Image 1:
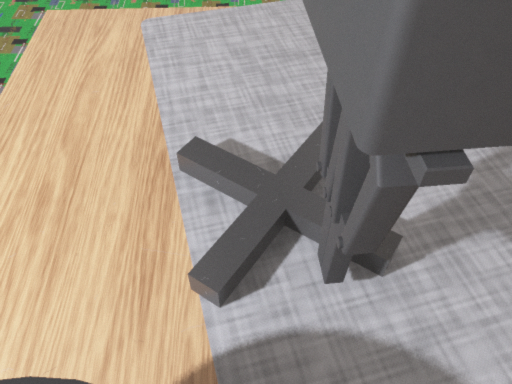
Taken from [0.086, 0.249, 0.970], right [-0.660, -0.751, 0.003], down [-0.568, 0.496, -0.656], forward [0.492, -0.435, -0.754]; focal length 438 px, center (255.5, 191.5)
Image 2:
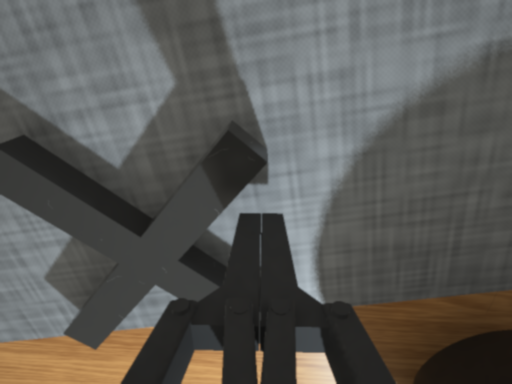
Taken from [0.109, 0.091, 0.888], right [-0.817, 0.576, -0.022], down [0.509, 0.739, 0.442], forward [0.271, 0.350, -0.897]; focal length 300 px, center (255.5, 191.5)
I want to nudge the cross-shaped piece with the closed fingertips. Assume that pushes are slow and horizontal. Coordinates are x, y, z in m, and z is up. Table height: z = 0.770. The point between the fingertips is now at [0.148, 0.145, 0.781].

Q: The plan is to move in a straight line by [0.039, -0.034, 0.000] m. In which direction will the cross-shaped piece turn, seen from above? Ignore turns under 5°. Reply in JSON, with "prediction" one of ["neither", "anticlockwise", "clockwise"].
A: {"prediction": "anticlockwise"}
